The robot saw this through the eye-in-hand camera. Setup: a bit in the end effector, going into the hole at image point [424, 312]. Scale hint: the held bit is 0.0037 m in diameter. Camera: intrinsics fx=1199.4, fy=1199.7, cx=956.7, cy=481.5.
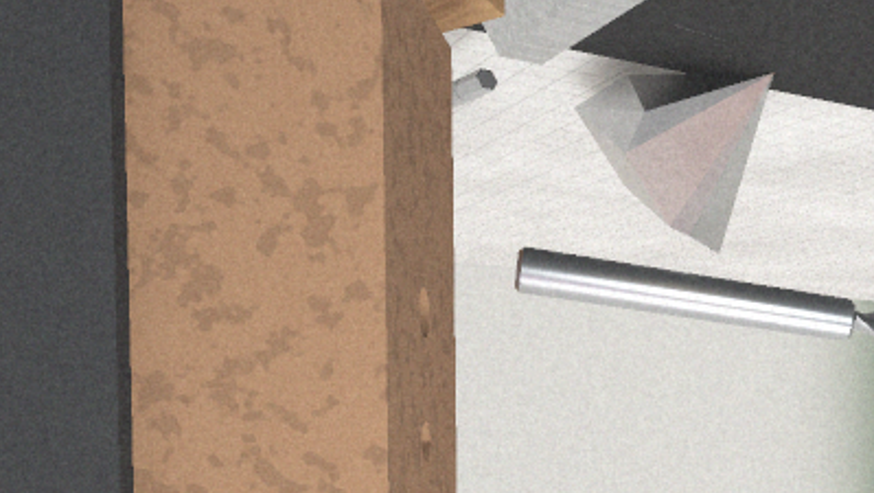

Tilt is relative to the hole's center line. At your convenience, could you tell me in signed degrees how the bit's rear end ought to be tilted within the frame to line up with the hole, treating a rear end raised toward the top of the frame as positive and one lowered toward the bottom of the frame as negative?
+7°
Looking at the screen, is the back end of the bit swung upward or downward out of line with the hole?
downward
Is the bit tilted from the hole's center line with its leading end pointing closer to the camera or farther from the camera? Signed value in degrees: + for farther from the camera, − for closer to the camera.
-5
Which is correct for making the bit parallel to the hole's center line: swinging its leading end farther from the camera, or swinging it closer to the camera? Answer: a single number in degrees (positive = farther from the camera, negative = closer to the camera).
5
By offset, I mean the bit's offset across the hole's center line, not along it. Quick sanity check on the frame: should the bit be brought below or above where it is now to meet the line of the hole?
Below
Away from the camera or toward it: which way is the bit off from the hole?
toward
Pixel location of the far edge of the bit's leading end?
[518, 269]
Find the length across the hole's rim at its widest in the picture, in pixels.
50
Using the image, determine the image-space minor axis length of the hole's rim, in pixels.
10
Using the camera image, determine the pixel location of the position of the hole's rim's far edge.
[429, 311]
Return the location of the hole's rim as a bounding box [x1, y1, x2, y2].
[419, 287, 429, 337]
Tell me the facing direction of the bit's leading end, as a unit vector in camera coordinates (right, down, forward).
[-0.94, -0.11, -0.32]
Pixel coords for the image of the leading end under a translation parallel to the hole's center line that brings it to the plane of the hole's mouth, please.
[407, 265]
